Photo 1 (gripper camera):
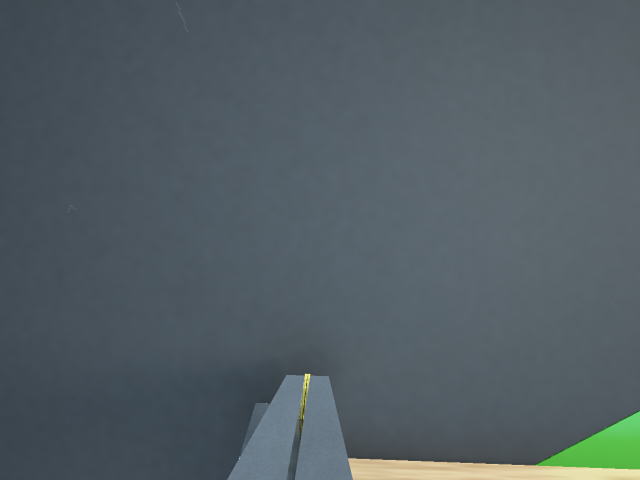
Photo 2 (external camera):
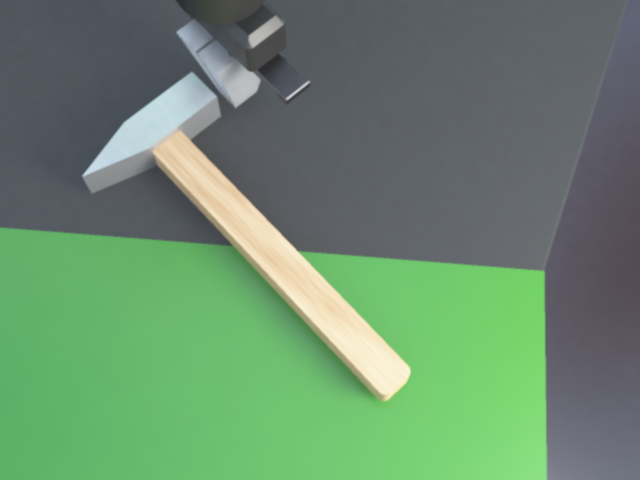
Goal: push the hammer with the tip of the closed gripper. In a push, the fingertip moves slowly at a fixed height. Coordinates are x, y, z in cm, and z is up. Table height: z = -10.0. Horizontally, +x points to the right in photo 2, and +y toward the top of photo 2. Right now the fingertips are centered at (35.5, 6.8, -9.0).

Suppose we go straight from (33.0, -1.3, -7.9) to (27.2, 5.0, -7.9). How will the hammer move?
It slides, and turns clockwise by about 30° (seen from above).
